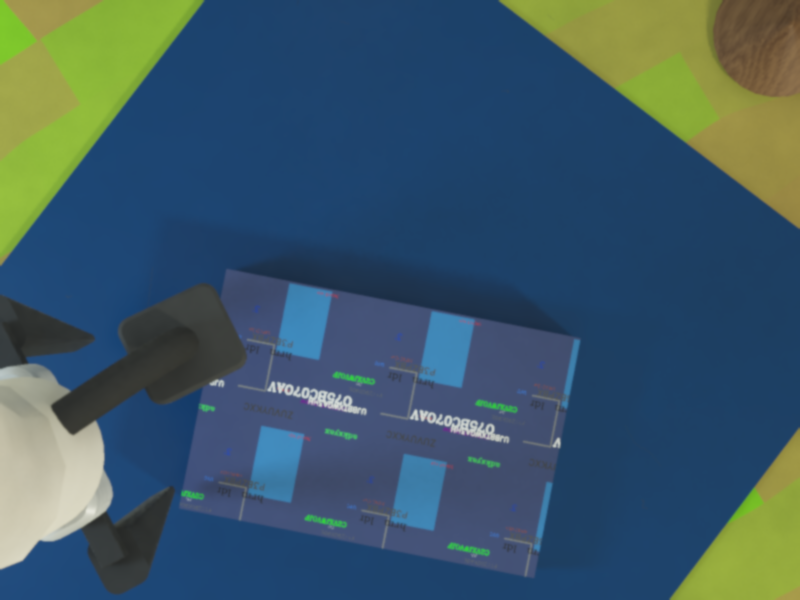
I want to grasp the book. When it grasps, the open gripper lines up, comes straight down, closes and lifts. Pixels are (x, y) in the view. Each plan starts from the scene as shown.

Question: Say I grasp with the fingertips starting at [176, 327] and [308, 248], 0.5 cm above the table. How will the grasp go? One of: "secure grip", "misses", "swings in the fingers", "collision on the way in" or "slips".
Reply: slips

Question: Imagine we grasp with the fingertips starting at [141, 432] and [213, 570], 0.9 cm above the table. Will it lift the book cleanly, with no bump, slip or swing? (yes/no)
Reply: no
